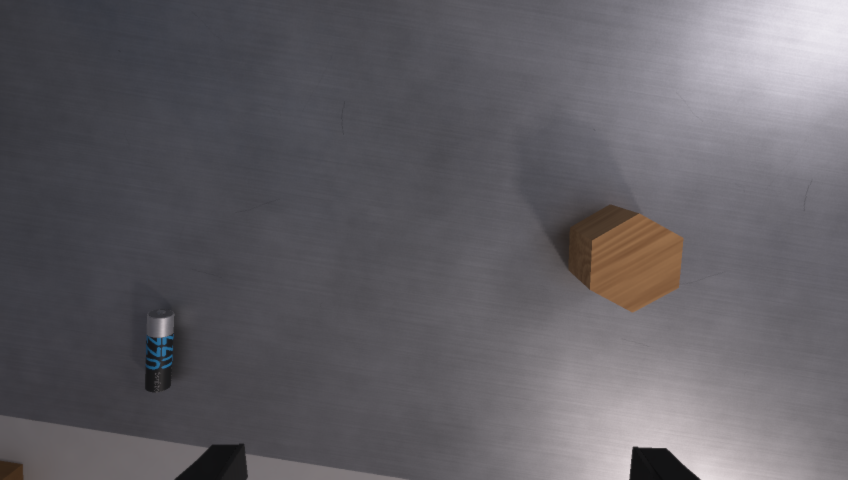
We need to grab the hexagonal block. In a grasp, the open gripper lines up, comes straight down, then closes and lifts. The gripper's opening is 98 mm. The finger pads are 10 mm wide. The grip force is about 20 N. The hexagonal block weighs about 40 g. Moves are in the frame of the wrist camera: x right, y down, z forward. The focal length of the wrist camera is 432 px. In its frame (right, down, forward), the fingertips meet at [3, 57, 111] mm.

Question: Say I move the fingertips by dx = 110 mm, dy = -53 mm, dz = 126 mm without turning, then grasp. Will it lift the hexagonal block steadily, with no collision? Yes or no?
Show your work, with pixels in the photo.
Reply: Open fingertips: [539, 247] and [720, 246]
Their height above the table: 19 mm
Way in: clear.
The fingers overlap it by 18 mm from their tips.
Width at the pads: 44 mm
Once gripped, the pads press on it head-on.
Weight: about 40 g
Center of mass: [620, 255], 5 mm horizontally from the middle of where it's gripped
The pads can hold that.
Answer: Yes

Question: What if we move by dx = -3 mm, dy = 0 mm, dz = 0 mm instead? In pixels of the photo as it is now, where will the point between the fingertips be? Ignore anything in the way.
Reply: [425, 461]

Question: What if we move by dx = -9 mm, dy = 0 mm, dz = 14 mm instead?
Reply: [404, 436]

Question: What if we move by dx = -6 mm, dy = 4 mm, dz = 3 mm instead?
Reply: [413, 469]
